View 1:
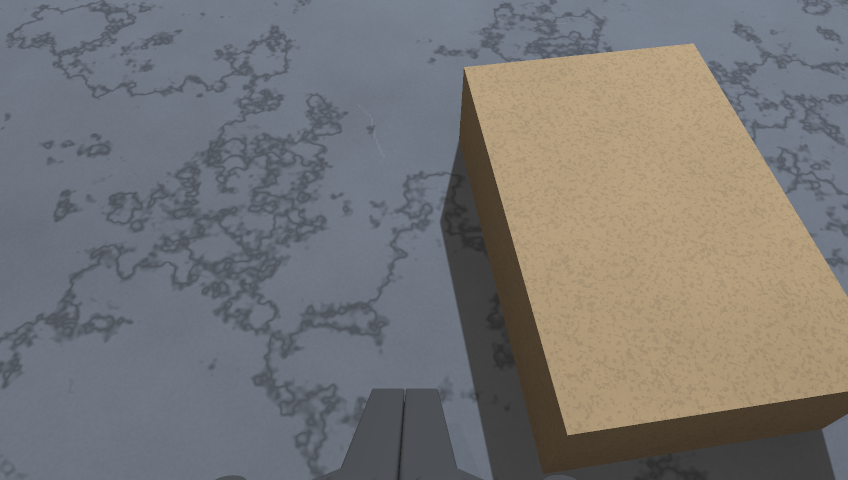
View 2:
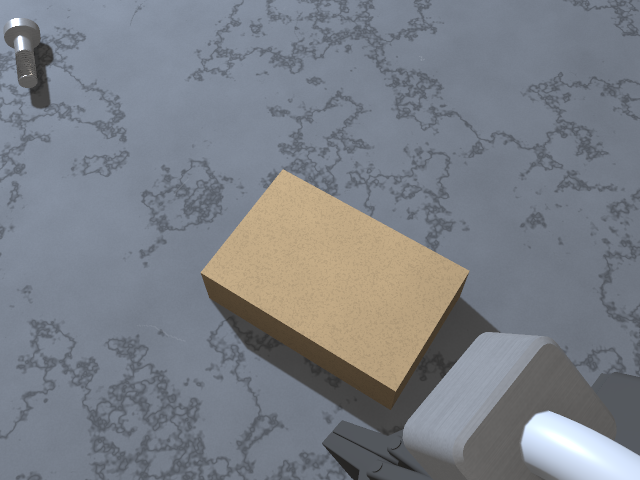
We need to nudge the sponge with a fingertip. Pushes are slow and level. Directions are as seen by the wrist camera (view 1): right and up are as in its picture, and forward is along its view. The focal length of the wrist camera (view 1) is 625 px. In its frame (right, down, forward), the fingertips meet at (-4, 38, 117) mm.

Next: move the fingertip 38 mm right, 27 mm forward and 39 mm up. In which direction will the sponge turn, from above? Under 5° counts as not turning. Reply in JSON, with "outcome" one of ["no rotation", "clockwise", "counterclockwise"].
{"outcome": "no rotation"}
